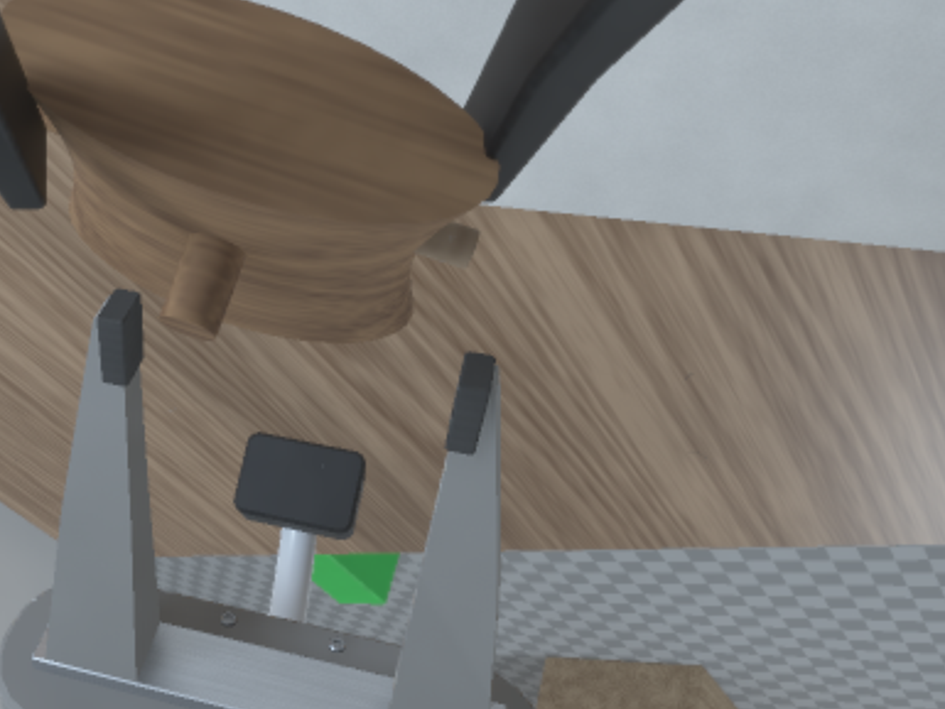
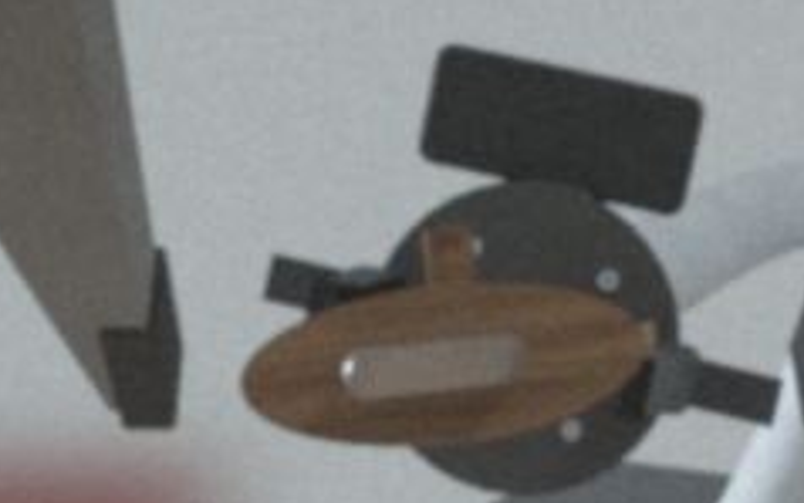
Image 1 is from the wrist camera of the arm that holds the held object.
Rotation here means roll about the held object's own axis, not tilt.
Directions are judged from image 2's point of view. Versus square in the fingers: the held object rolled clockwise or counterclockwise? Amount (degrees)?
20 degrees counterclockwise
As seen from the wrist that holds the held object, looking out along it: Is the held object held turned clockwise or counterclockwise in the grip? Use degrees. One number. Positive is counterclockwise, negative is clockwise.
-20
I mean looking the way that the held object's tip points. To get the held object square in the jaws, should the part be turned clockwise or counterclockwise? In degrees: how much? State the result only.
20 degrees counterclockwise
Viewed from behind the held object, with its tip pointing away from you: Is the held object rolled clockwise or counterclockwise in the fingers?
clockwise
